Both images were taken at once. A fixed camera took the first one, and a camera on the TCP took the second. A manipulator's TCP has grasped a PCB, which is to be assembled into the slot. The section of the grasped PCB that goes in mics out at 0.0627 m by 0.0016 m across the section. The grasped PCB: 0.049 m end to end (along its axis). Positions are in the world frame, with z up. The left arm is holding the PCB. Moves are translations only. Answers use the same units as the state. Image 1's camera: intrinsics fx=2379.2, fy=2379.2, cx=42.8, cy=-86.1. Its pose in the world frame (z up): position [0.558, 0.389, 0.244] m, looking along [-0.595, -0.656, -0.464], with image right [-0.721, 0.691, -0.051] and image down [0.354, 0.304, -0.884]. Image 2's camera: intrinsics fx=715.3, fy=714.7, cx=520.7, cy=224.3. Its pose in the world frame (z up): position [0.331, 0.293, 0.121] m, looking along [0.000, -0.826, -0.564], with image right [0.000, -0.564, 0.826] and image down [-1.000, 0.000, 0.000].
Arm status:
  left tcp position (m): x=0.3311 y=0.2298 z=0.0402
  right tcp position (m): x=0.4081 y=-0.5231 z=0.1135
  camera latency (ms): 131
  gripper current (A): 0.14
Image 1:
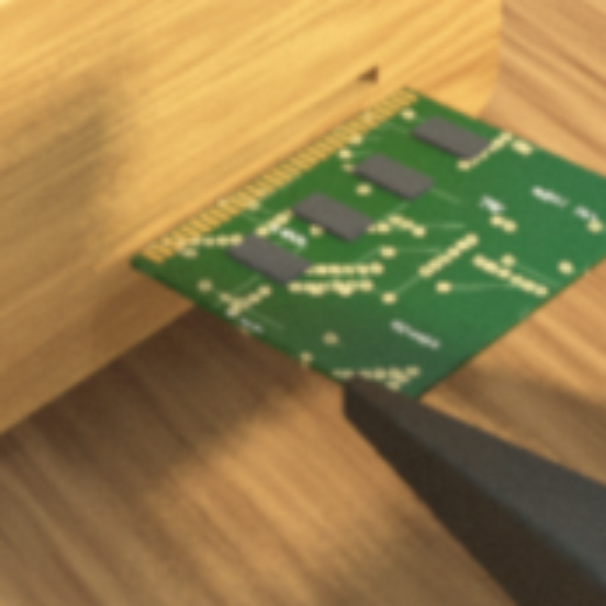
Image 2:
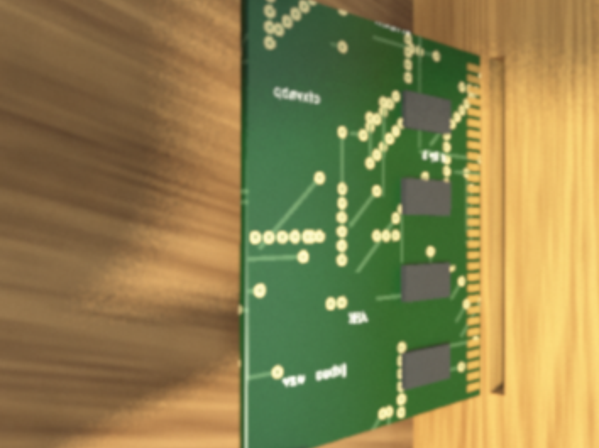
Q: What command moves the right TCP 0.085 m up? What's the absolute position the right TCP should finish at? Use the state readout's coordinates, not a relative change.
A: x=0.4081 y=-0.5231 z=0.1985
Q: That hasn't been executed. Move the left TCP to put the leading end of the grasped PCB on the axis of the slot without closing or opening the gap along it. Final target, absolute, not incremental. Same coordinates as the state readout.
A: x=0.3311 y=0.2298 z=0.0401
